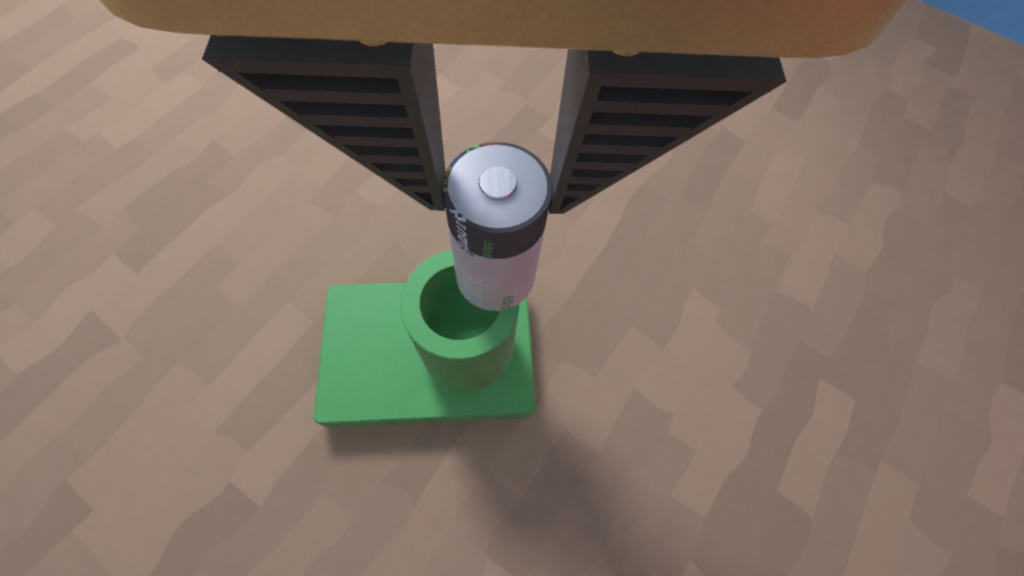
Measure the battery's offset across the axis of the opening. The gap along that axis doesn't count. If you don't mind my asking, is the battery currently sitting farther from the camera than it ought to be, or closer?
farther

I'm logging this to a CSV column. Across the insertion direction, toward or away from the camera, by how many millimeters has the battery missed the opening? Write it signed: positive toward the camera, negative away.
-8.2

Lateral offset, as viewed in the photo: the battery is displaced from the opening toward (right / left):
Right

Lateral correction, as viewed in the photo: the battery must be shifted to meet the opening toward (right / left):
Left
